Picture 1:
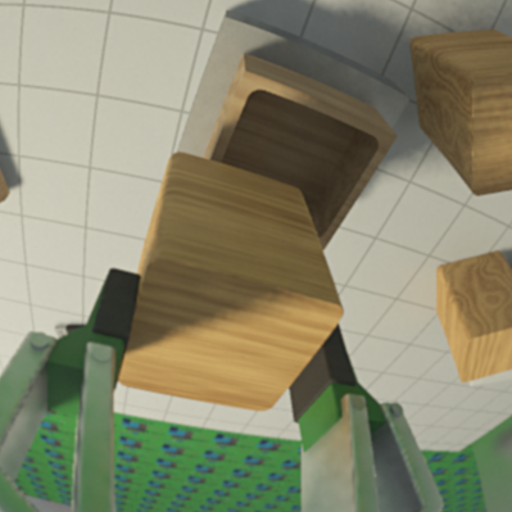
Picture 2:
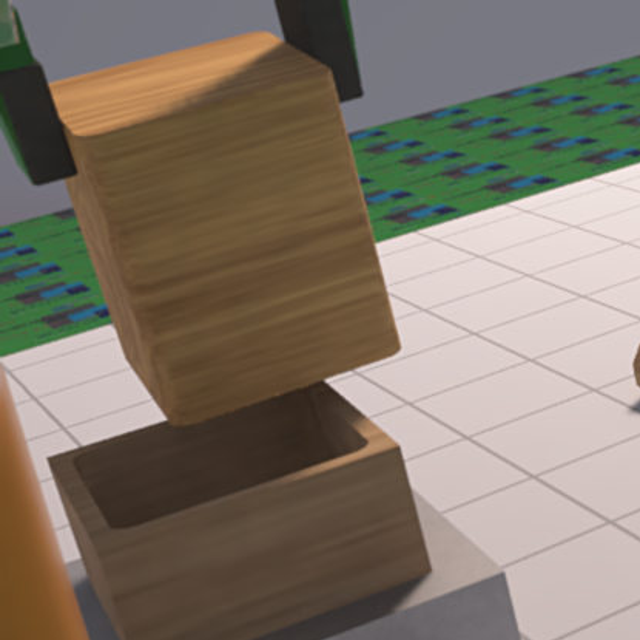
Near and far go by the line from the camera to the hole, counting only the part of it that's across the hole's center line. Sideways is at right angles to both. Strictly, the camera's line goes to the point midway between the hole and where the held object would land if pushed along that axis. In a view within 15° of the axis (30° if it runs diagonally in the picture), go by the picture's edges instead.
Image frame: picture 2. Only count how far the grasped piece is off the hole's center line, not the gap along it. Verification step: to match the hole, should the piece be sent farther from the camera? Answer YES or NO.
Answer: NO
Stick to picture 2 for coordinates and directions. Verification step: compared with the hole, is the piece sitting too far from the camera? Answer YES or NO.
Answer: YES
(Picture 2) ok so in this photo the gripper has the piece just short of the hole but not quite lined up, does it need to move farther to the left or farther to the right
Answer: farther to the left
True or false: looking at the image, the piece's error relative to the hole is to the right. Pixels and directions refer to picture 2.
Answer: True
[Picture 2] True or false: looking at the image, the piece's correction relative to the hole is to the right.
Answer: False
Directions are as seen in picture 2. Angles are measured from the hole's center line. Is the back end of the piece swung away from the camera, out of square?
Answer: No
